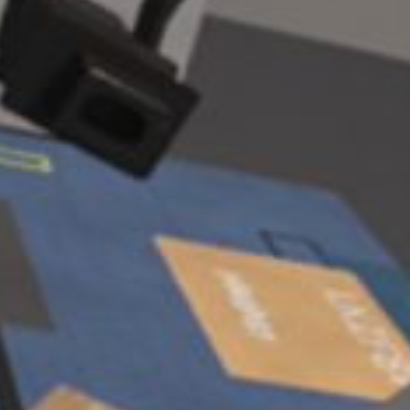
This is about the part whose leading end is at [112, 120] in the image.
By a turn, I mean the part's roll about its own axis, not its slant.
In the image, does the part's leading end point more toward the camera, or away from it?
toward
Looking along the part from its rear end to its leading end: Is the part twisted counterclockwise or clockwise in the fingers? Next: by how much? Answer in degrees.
counterclockwise, 16°
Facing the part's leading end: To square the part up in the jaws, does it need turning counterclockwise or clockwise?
counterclockwise
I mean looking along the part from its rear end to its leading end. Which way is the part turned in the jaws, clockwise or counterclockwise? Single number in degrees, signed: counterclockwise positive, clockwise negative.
16
